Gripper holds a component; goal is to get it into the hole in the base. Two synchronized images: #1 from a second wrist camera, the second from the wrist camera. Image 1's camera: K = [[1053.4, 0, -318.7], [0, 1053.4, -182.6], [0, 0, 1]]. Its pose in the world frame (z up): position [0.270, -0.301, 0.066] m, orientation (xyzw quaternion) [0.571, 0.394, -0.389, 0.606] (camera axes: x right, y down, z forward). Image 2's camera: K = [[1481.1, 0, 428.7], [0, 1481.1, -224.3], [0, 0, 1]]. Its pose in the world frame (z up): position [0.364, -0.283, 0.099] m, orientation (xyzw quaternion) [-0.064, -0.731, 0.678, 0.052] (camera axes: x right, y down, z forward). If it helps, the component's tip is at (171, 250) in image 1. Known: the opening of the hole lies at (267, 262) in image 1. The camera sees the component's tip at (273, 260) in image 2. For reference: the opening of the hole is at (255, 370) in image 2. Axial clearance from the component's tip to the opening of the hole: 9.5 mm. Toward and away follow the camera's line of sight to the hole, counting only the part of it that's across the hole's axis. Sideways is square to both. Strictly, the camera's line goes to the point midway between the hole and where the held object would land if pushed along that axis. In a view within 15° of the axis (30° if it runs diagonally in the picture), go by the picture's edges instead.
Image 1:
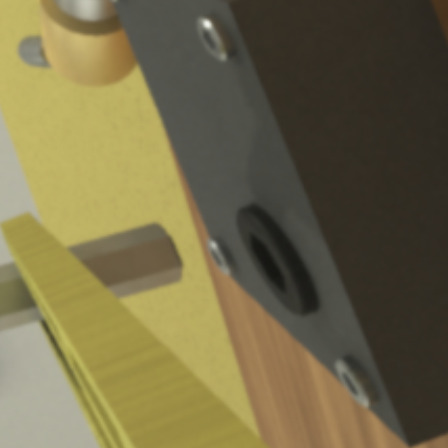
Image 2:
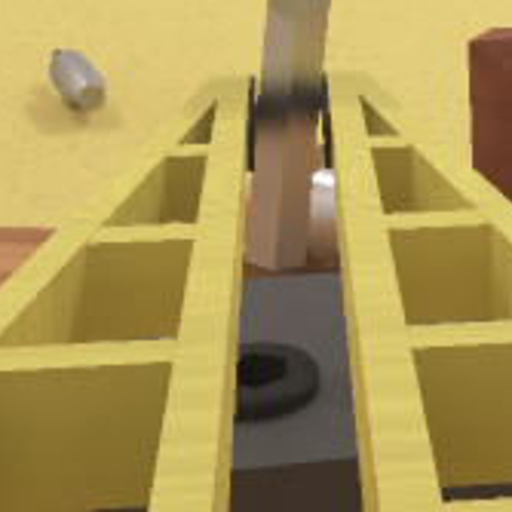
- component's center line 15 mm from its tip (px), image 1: (65, 280)
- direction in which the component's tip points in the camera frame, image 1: [0.96, -0.28, -0.03]
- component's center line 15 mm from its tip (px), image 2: (286, 128)
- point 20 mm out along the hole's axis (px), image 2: (251, 188)
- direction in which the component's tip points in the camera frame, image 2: [-0.10, 0.99, 0.06]
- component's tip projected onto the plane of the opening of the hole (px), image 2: (275, 342)
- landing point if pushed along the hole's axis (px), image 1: (236, 224)
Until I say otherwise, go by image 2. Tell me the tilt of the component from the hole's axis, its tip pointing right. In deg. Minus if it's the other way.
-6
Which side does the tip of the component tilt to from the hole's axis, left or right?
left
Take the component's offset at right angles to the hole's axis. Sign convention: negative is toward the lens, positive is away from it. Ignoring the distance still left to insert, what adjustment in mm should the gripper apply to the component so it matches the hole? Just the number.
-6.2
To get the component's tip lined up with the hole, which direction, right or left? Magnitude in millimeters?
2.3 mm left
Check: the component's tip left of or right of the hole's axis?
right
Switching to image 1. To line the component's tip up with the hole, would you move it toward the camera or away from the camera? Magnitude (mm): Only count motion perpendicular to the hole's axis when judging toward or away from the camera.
3.8 mm toward
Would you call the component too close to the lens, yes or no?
No
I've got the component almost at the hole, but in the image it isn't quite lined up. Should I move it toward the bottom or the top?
bottom
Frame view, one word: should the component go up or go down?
down
